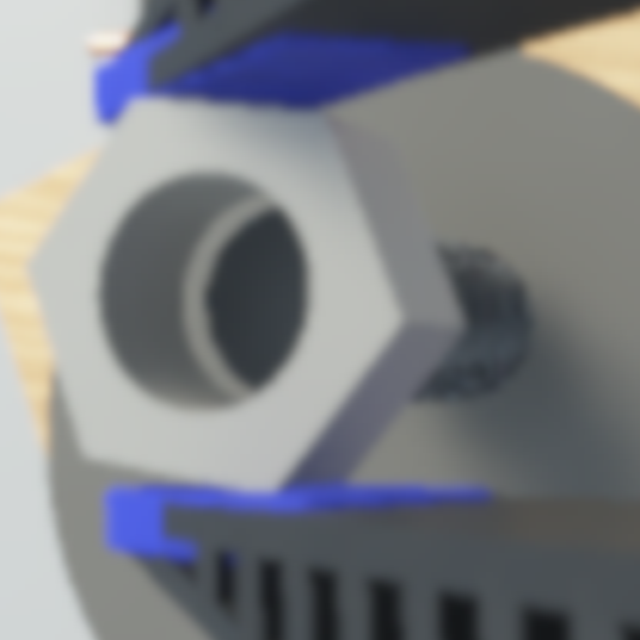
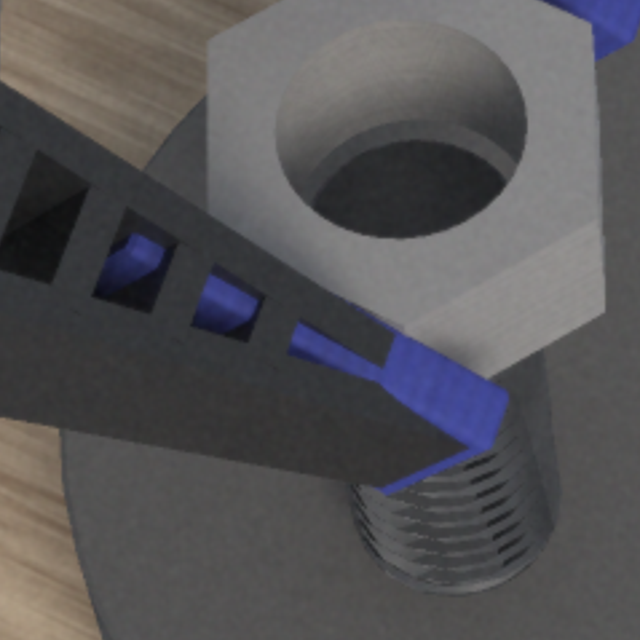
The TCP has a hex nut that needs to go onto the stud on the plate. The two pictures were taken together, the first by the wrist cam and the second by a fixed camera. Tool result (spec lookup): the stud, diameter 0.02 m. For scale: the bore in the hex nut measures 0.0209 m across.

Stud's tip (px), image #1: x=290, y=301
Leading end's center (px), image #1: x=280, y=300
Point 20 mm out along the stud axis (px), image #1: x=198, y=290
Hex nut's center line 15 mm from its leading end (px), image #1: x=210, y=292
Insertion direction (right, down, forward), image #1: [0.49, 0.03, 0.87]
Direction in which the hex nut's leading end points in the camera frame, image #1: [0.50, 0.03, 0.87]
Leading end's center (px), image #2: x=415, y=225
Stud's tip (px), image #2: x=413, y=234
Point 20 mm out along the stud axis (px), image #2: x=394, y=119
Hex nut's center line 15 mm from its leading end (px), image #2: x=402, y=140
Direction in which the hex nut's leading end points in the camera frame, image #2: [-0.02, 0.47, 0.88]
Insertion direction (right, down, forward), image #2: [-0.01, 0.47, 0.88]
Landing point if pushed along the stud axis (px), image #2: x=416, y=235
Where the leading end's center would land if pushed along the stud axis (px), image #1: x=287, y=301
